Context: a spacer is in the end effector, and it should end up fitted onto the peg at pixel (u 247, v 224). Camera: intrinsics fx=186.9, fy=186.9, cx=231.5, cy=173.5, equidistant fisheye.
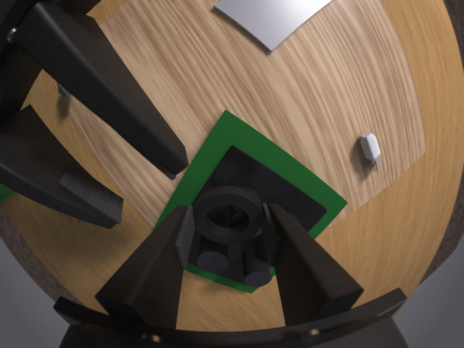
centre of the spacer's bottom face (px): (227, 213)
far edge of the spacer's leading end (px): (231, 234)
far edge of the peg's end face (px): (248, 238)
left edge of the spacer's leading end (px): (196, 214)
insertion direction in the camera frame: [-0.03, -0.37, 0.93]
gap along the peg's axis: 2.7 mm
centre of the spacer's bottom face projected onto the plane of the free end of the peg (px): (227, 210)
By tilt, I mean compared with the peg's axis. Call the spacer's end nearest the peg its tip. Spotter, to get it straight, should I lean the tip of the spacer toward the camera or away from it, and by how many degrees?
Away from the camera, 7°
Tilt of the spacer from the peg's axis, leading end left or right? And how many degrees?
4° right
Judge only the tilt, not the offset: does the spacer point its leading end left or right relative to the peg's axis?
right
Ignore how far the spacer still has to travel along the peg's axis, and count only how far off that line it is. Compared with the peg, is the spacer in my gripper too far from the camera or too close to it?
It's too close to the camera.
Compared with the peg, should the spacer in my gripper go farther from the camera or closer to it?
It should go farther from the camera.
